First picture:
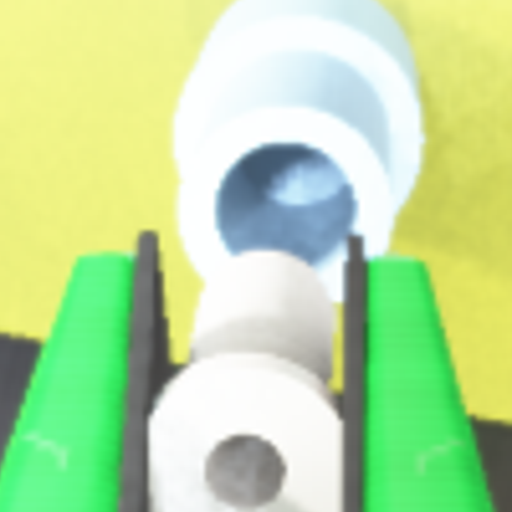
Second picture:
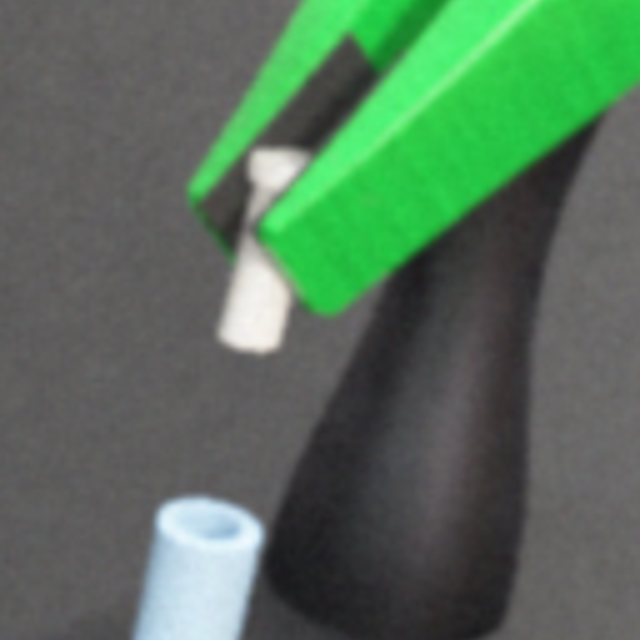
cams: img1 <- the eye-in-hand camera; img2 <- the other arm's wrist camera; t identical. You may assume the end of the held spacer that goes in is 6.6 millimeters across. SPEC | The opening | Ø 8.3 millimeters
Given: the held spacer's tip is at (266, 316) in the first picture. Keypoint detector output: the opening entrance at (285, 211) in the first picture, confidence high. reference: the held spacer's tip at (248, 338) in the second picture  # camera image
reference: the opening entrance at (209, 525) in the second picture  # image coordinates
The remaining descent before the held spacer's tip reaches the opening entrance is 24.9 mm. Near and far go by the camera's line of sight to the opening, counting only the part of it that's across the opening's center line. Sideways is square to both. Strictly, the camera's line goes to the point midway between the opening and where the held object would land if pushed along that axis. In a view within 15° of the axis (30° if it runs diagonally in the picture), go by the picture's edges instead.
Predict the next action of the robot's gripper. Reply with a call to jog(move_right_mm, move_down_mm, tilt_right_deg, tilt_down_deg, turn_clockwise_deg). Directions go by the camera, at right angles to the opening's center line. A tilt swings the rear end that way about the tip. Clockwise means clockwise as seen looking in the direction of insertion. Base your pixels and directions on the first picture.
jog(0.0, 0.1, 0, -3, 0)

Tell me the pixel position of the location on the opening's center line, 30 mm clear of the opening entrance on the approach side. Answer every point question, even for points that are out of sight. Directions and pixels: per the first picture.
(261, 344)

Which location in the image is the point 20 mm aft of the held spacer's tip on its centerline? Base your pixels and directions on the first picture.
(246, 462)

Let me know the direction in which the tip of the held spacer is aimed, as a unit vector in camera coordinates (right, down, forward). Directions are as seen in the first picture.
[0.02, -0.30, 0.95]

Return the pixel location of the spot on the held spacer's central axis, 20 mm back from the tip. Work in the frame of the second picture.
(290, 170)

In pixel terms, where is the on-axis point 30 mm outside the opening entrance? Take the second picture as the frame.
(257, 297)

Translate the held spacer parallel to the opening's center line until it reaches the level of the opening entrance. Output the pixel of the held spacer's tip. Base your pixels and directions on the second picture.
(208, 525)

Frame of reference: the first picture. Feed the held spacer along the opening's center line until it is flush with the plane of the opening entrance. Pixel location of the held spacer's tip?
(285, 210)

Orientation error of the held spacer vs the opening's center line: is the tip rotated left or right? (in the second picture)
Left

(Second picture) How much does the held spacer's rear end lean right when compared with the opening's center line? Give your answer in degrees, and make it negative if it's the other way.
2
